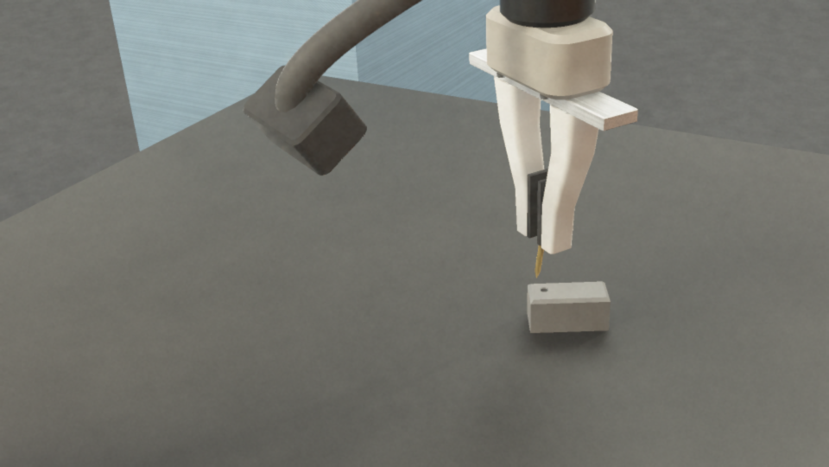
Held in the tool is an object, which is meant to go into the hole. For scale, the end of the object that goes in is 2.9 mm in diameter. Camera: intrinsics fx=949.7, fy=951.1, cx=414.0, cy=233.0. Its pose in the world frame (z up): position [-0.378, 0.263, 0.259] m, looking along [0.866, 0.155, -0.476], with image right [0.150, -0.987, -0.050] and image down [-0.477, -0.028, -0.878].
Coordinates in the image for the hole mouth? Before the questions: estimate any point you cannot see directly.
(544, 289)
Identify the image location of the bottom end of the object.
(536, 277)
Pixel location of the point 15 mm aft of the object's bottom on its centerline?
(540, 252)
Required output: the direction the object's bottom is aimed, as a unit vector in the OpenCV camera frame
[-0.06, 0.84, 0.54]
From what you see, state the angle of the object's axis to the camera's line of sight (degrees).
56°
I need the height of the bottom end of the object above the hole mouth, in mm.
7.5 mm
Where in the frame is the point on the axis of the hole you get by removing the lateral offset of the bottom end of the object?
(544, 276)
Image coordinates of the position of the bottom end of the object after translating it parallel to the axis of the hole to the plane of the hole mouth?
(536, 290)
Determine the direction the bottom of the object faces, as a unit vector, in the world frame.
[0.05, 0.12, -0.99]
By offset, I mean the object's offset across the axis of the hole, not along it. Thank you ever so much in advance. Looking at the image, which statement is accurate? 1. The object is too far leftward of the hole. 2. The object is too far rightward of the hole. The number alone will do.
1
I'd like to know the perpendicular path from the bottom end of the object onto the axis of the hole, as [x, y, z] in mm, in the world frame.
[1.2, -3.8, 0.0]
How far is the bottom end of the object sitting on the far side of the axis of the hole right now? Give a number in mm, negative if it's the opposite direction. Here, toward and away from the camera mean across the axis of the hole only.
-1.1
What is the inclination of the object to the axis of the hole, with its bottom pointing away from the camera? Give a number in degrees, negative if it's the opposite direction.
3
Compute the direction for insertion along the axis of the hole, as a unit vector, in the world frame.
[0.00, 0.00, -1.00]
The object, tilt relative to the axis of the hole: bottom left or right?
Left
